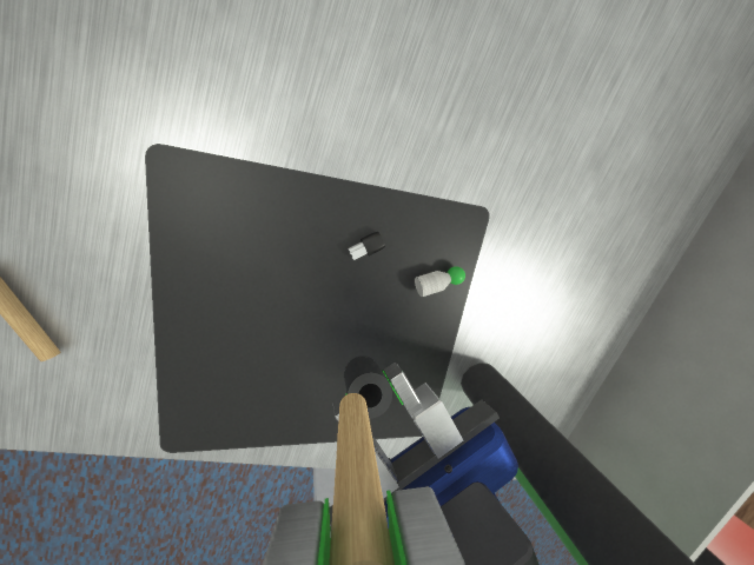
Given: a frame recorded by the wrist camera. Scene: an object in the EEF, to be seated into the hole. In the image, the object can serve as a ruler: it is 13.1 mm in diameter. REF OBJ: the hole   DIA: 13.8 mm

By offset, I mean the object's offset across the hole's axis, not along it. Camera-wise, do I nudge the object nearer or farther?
farther
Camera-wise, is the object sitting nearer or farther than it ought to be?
nearer
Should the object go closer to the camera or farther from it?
Farther
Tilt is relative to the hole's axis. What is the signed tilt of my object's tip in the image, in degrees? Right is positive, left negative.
3.1°
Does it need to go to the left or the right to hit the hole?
right
